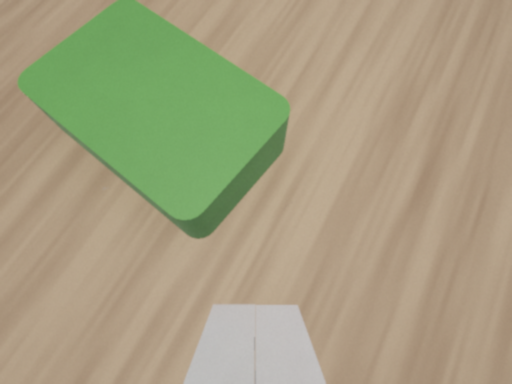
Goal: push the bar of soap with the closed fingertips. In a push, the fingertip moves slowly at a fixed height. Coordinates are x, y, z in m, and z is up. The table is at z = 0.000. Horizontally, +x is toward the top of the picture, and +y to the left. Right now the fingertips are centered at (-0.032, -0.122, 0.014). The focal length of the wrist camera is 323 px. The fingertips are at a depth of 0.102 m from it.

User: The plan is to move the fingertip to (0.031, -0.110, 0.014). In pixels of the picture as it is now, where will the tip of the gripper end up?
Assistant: (221, 159)

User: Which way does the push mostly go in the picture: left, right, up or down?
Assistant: up

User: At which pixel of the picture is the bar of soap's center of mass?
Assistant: (161, 114)

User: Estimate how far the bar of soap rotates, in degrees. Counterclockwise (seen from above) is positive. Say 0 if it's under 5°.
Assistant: 9

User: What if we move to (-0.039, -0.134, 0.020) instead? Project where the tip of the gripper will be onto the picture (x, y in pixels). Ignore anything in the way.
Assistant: (292, 363)

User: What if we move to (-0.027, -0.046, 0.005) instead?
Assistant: (35, 318)
